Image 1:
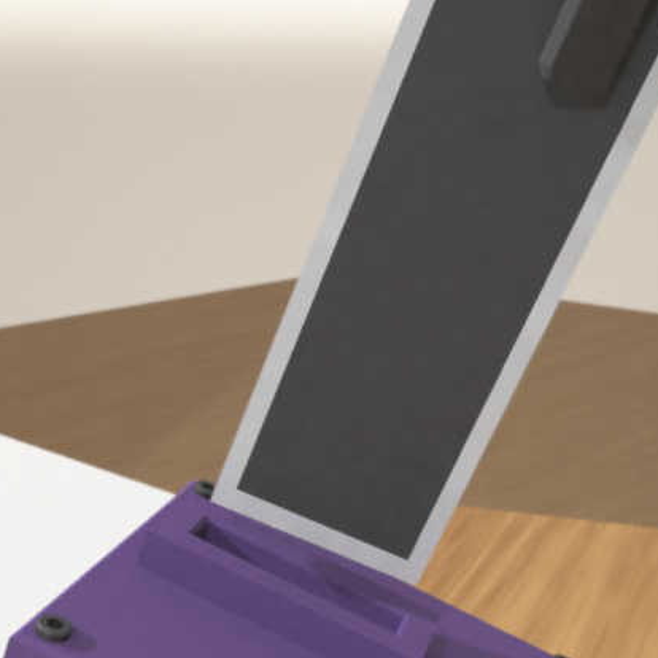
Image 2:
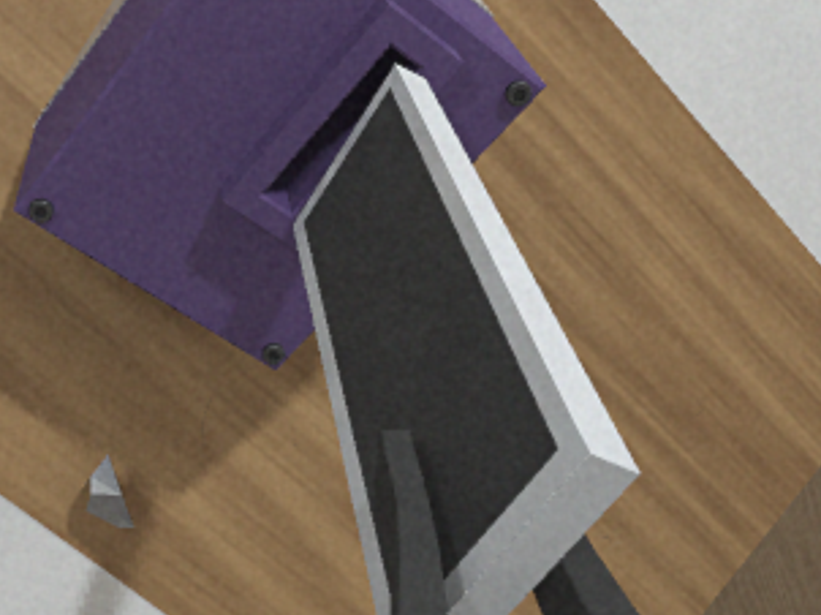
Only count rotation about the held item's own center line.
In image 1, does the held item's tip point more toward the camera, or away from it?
away
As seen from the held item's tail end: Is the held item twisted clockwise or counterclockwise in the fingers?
clockwise
